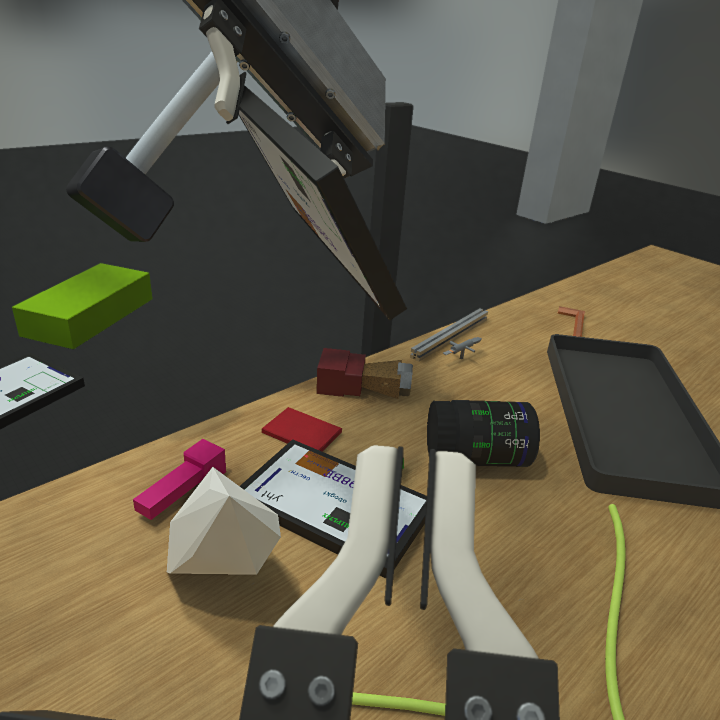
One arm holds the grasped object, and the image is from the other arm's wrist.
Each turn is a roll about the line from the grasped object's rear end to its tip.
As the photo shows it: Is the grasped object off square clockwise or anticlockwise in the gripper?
clockwise
